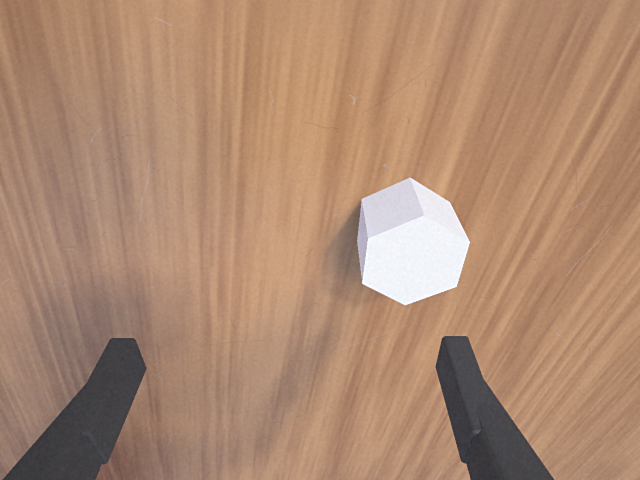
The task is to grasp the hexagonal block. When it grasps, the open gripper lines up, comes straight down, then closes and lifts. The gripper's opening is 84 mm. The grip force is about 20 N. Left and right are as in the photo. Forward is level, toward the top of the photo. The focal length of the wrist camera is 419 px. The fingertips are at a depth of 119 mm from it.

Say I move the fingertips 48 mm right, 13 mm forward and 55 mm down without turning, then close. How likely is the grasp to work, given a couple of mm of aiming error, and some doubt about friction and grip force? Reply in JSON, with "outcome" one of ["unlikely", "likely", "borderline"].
{"outcome": "likely"}

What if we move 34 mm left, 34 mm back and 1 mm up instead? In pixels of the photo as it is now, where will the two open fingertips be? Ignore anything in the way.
(62, 425) and (318, 424)

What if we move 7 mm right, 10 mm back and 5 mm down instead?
(179, 361) and (453, 359)

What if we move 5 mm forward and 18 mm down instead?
(158, 296) and (427, 294)

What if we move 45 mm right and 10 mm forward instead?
(300, 329) and (613, 327)

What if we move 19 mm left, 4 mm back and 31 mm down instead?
(121, 289) and (360, 288)

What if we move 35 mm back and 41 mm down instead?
(197, 331) and (401, 329)

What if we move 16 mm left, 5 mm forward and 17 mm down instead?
(104, 300) and (375, 298)

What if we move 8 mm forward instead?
(135, 334) and (442, 333)
